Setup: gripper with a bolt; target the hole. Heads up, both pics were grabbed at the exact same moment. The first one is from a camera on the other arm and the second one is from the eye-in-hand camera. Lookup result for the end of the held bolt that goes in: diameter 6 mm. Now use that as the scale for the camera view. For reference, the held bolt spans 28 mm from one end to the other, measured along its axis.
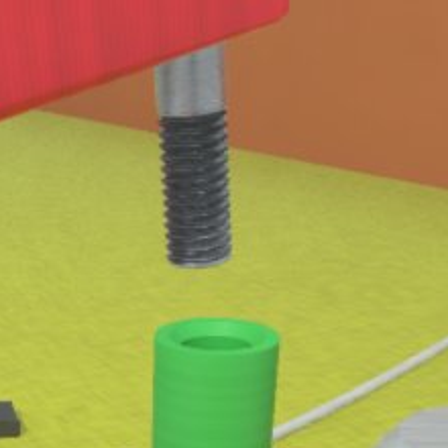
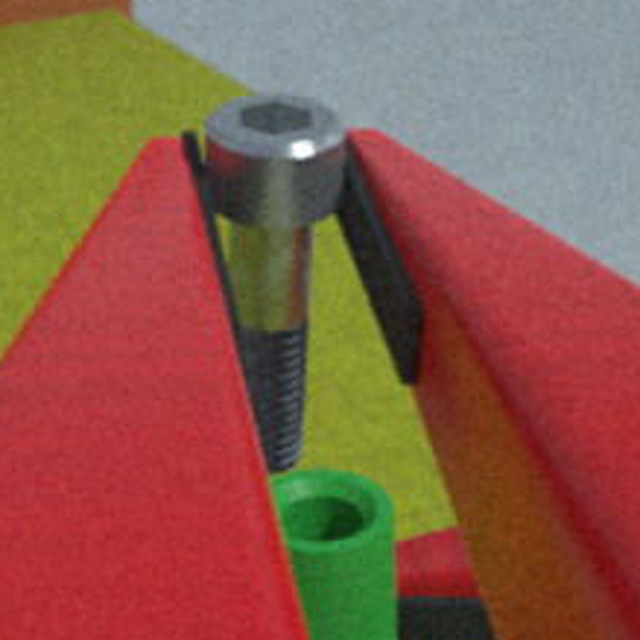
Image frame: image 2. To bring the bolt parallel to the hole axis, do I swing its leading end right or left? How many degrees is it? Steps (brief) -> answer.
Leading end at (263, 452)
20 mm back along its center line: (271, 219)
If it were straight, that would be at (248, 206)
The difference has a component of 22.4 px right
At about 14.6 px/mm, that's 22.4 / 14.6 = 1.5 mm
Its tail end leans asin(1.5 / 20) = 4° that way, so its leading end points left
Final answer: 4° right

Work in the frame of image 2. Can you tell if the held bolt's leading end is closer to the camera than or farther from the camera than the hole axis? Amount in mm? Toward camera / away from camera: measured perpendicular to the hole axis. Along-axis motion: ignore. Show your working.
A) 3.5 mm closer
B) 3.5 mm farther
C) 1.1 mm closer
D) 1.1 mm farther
Image 2: leading end at (263, 452), hole at (321, 508)
Image 1: leading end at (199, 258), hole at (216, 335)
Let g be the gap along the axis, d the offset away from image 2's camera, and s the offset to the right in image 2
s ≈ -4.1 mm
In image 2 it looks 4.1 mm out along the axis: 0.82 g + 0.57 d + 0.01 s = 4.1
In image 1 it looks -1.9 mm across the axis (right is positive): 0.98 d + 0.19 s = -1.9
Solving: g = 5.8 mm, d = -1.1 mm
Final answer: C

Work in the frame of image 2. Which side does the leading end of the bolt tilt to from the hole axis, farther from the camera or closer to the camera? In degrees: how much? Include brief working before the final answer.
Leading end at (263, 452)
20 mm back along its center line: (271, 219)
If it were straight, that would be at (248, 206)
The difference has a component of 11.5 px closer to the camera
At about 5.63 px/mm, that's 11.5 / 5.63 = 2.0 mm
Its tail end leans asin(2.0 / 20) = 6° that way, so its leading end points farther from the camera
Final answer: 6° farther
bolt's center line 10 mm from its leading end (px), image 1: (193, 143)
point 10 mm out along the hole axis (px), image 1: (222, 219)
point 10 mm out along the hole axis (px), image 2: (316, 394)
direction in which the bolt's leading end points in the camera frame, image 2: [0.02, 0.88, 0.47]
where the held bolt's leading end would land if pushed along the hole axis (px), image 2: (267, 518)
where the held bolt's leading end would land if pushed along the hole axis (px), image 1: (196, 322)

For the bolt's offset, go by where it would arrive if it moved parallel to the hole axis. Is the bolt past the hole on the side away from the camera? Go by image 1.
Yes
